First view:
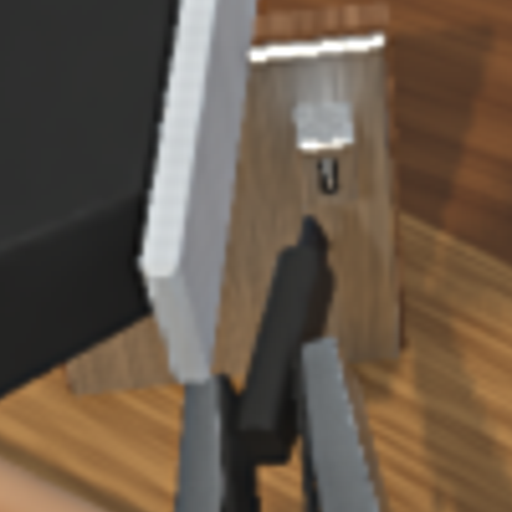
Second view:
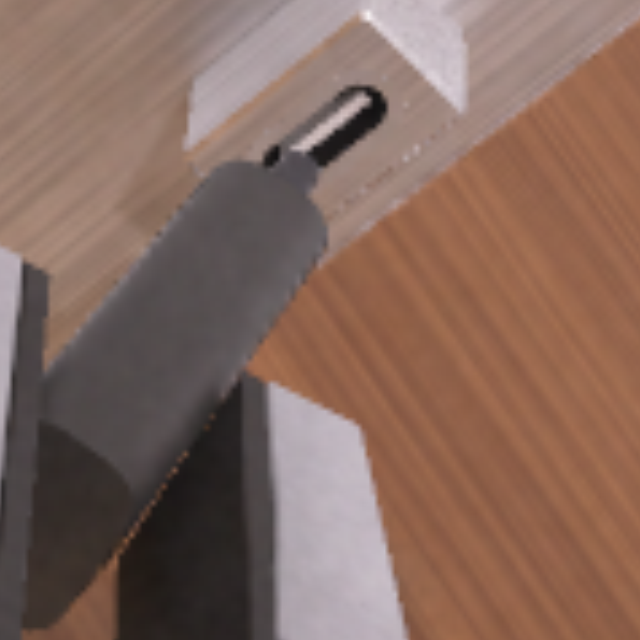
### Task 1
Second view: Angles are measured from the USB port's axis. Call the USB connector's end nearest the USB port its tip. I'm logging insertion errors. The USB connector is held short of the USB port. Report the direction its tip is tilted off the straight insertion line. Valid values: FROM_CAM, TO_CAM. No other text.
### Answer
FROM_CAM
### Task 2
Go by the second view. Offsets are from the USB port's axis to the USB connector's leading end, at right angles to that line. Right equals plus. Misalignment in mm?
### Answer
-2.8 mm
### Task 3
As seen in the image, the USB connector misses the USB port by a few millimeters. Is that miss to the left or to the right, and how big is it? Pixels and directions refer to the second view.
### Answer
To the left, 2.8 mm
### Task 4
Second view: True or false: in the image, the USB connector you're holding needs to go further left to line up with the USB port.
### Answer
False
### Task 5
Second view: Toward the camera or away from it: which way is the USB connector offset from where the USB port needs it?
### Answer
Toward
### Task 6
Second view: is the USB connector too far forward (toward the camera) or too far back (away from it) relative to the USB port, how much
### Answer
too far forward, 1.2 mm
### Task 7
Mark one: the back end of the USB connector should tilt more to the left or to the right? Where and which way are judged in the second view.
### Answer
right
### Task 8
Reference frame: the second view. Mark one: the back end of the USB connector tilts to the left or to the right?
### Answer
left
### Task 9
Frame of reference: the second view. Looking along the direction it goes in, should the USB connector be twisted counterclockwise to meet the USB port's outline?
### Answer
No.
